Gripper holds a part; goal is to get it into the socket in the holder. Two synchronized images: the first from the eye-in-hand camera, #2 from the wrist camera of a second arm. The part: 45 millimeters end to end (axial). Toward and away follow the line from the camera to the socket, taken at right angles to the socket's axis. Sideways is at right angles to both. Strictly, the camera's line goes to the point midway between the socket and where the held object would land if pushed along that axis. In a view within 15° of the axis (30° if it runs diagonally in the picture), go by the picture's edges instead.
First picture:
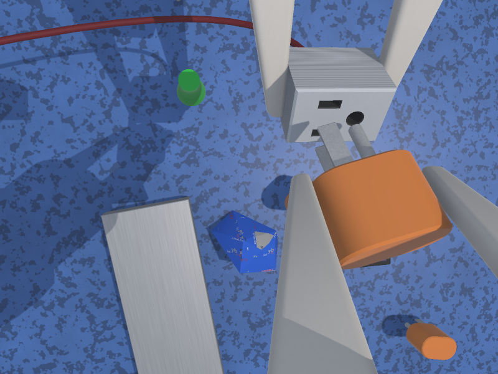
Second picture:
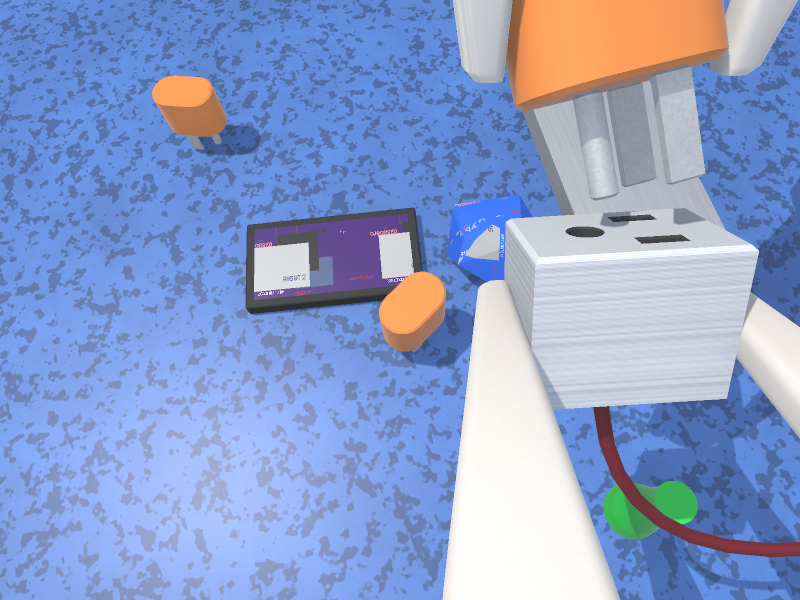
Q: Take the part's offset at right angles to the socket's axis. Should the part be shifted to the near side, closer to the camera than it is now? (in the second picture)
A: Yes

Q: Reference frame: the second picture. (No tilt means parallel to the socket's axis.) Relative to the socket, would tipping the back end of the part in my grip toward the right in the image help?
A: Yes

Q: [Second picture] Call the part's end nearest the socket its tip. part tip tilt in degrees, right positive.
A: 15

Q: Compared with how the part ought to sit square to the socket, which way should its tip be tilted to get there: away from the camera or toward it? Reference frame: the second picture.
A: Away from the camera

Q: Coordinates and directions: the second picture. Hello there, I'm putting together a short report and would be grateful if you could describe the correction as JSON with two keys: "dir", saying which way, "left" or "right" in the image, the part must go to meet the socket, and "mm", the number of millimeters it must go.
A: {"dir": "left", "mm": 2.1}

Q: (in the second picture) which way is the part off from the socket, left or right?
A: right

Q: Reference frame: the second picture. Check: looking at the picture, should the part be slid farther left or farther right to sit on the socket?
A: Farther left
